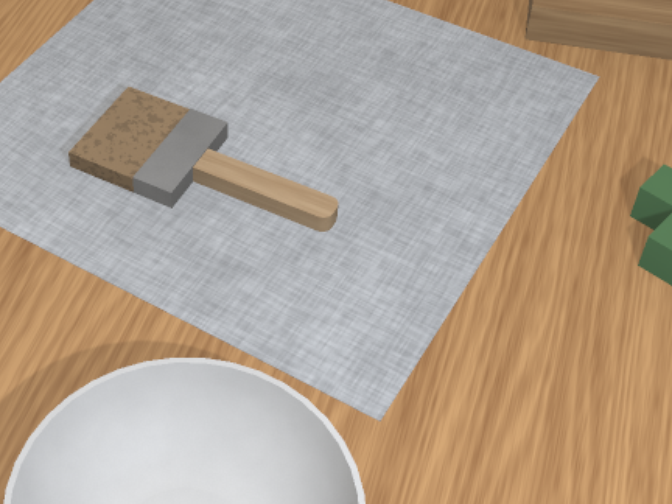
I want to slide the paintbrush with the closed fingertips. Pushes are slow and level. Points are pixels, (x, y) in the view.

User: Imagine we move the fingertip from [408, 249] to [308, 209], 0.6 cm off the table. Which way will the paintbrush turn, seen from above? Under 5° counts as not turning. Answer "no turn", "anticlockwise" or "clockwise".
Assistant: no turn

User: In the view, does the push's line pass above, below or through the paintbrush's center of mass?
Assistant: Through it

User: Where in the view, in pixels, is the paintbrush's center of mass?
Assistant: [184, 158]

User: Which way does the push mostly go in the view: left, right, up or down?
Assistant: left
